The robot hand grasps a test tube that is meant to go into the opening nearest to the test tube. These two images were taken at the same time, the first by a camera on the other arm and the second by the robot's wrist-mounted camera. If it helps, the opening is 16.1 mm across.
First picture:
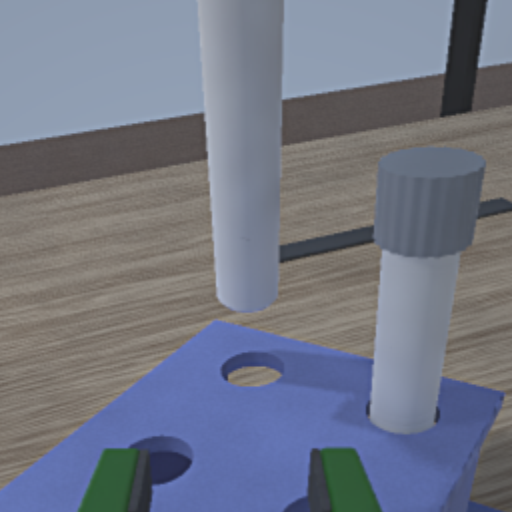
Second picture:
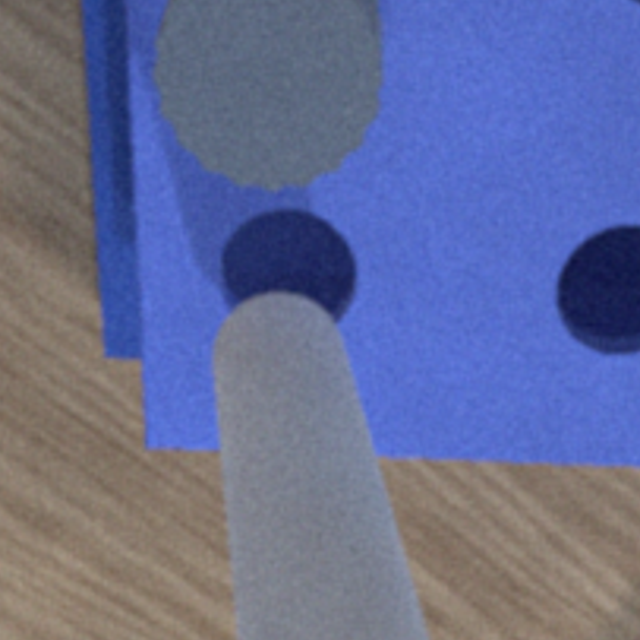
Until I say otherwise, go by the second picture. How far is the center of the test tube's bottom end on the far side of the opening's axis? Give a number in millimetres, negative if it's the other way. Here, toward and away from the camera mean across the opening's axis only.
0.2
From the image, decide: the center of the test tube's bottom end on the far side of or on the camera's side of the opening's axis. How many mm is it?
far side, 0.2 mm
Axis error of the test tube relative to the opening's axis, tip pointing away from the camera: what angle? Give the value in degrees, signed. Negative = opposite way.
7
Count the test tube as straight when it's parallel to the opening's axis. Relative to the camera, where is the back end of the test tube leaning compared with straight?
Toward the camera
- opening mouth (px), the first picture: (252, 368)
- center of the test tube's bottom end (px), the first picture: (247, 296)
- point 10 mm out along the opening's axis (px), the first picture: (250, 333)
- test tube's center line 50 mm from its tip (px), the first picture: (241, 52)
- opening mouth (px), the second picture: (288, 276)
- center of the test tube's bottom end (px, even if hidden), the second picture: (278, 355)
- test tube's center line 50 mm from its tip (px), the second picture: (318, 568)
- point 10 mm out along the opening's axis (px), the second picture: (284, 314)
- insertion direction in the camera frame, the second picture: [-0.01, -0.62, 0.78]
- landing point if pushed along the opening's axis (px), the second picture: (285, 278)
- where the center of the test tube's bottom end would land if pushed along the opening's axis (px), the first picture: (252, 367)
